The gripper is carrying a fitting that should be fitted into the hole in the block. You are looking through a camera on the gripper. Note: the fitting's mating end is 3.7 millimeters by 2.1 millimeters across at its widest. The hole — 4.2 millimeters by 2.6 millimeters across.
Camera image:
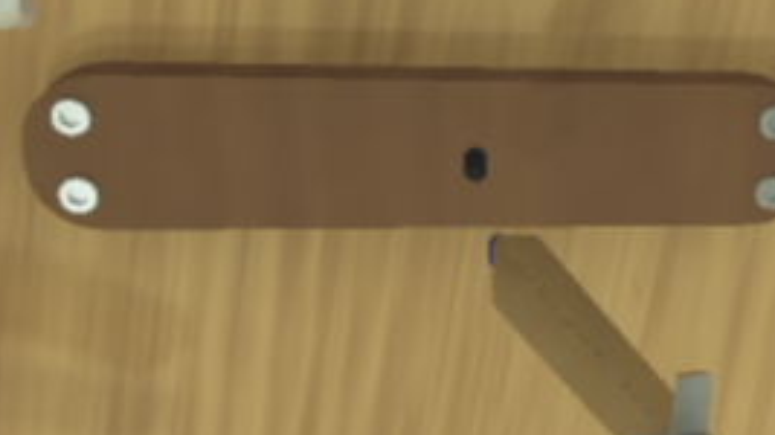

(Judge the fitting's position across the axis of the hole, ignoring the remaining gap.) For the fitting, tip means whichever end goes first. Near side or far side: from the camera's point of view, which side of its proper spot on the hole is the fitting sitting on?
Far side
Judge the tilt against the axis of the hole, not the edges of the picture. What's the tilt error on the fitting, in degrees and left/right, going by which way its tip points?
13° left
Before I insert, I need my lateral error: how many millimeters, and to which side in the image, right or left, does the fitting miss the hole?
1.0 mm, right
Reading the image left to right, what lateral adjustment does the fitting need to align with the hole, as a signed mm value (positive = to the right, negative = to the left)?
-1.0 mm
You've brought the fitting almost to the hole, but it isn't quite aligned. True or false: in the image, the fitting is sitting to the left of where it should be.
False
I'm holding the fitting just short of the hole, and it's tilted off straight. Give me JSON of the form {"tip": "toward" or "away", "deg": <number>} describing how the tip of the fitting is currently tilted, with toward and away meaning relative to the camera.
{"tip": "toward", "deg": 2}
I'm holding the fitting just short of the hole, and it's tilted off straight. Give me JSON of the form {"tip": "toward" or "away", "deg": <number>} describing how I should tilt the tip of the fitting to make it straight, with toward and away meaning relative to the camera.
{"tip": "away", "deg": 2}
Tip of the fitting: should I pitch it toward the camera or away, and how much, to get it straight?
Away, 2°
